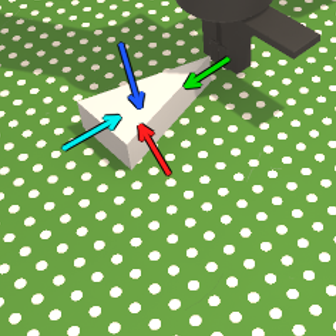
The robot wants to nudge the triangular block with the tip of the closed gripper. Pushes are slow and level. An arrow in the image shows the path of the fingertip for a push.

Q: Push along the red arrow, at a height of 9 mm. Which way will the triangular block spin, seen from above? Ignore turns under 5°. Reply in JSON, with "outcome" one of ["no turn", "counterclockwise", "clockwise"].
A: {"outcome": "clockwise"}
